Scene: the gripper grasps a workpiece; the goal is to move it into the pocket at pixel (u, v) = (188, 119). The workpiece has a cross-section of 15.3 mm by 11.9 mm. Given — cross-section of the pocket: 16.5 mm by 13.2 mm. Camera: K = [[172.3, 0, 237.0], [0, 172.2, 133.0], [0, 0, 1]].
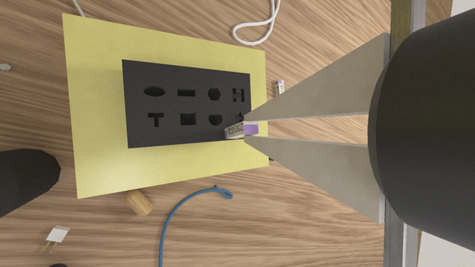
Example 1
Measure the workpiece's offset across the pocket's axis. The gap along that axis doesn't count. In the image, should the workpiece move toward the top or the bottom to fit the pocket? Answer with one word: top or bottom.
top

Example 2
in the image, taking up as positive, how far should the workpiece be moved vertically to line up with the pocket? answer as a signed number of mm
+19.4 mm

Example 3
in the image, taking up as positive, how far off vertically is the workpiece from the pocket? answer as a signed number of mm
-19.4 mm

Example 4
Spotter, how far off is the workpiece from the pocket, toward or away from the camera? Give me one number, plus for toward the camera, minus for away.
-48.3 mm

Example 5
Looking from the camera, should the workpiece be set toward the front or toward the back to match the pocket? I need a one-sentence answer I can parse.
It should be set toward the front.

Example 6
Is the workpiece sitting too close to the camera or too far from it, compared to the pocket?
Too far

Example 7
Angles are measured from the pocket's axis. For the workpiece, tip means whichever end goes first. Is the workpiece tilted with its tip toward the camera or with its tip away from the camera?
It's tilted 3.5° with its tip away from the camera.

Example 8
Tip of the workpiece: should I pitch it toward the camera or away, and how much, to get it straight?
Toward, 3.5°

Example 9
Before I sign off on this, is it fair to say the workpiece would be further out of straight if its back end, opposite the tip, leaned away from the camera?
No

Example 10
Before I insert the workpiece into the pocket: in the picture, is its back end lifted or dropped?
Lifted

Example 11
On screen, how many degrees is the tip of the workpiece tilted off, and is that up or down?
7.4°, down

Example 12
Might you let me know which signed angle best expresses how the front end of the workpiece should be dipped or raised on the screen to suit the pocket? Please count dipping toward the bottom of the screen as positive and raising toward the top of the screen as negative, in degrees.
-7.4°
